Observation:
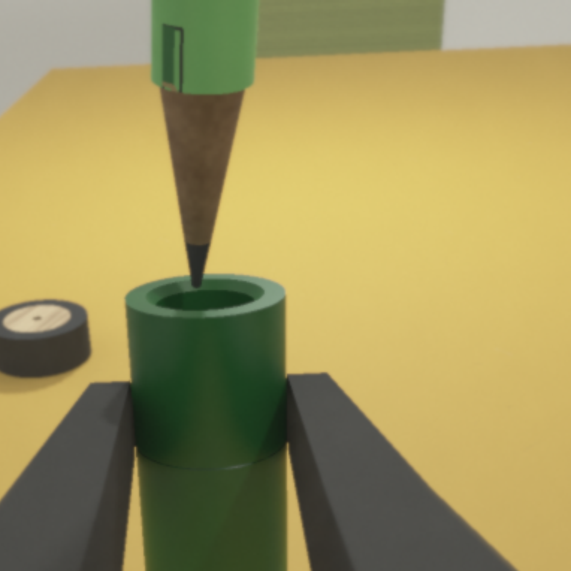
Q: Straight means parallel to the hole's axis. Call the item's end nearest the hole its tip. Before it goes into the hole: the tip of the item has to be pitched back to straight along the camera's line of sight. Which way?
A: Toward the lens

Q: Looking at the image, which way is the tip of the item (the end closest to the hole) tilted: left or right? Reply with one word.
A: left

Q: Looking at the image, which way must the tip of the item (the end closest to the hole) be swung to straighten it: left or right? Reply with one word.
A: right

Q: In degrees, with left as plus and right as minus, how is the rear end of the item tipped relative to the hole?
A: -4°

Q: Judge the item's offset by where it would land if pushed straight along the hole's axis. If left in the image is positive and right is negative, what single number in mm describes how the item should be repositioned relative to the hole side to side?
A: -1 mm

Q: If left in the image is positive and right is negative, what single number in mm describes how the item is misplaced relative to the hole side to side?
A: +1 mm

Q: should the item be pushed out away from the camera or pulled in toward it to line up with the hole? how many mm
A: pulled in toward the camera, 4 mm

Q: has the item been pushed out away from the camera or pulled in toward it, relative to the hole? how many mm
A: pushed out away from the camera, 4 mm
